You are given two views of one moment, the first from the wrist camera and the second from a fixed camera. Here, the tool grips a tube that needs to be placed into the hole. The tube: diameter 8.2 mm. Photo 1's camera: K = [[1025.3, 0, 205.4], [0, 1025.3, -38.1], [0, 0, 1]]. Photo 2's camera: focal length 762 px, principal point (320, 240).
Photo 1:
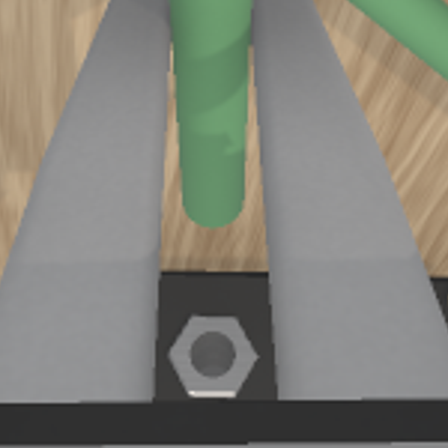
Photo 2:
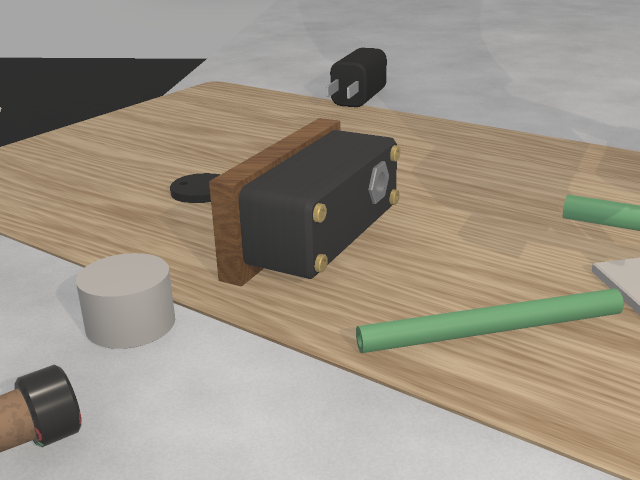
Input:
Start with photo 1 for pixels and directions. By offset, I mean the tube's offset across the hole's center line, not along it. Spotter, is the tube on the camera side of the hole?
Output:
Yes
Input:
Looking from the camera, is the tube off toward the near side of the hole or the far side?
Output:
Near side
